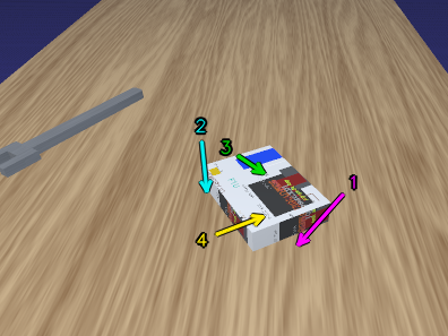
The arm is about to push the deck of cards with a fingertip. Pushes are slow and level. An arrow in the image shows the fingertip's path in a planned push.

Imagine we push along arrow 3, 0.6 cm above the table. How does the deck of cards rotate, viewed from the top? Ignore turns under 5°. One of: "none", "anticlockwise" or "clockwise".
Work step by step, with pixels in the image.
The push goes from [238, 156] to [263, 172].
In the image, it goes mostly right.
The center of mass is at [262, 192].
The push's line passes above the center of mass.
Pushing right, above the center of mass, turns it clockwise.
Answer: clockwise
